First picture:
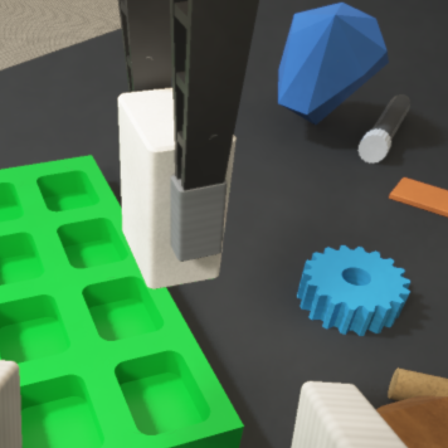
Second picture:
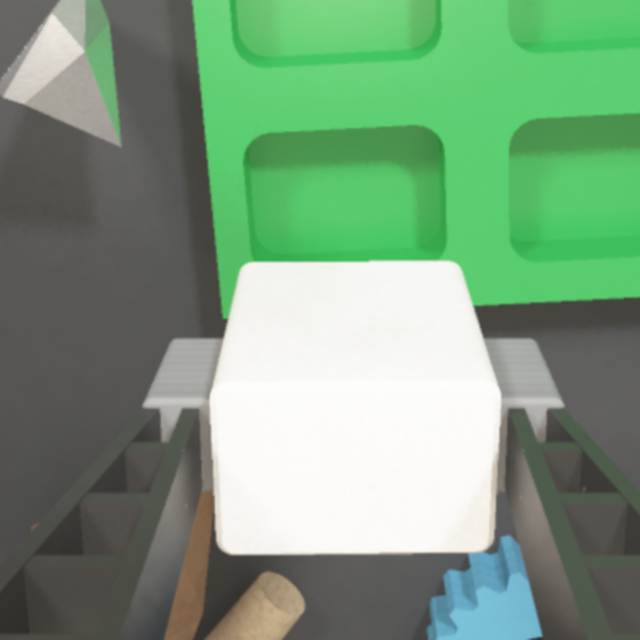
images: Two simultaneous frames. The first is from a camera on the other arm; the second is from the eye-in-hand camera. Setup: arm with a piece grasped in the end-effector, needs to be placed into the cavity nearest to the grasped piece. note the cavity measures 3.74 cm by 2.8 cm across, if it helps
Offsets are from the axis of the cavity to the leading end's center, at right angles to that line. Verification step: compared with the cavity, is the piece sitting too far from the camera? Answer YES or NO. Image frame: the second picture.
YES
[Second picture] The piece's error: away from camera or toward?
Away from the camera.
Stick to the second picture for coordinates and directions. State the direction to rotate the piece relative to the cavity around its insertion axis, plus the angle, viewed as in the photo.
counterclockwise, 3°
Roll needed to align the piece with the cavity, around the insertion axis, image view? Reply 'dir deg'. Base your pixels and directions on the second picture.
ccw 3
